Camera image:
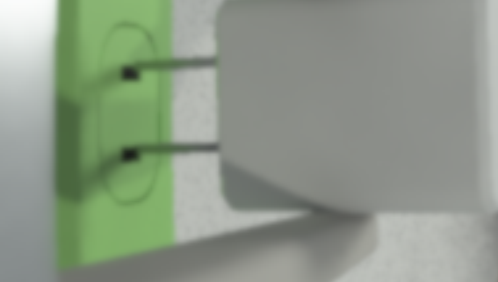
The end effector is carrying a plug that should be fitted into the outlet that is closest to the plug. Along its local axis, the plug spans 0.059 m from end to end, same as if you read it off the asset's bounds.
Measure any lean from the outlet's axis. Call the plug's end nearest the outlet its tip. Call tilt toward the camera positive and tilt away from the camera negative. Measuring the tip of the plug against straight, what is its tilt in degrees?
-12°
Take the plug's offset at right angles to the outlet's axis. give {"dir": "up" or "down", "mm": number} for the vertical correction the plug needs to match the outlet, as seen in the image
{"dir": "down", "mm": 1}
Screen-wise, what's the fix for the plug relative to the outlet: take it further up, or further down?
Take it further down on the screen.
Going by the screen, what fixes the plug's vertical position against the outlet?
Bring it lower
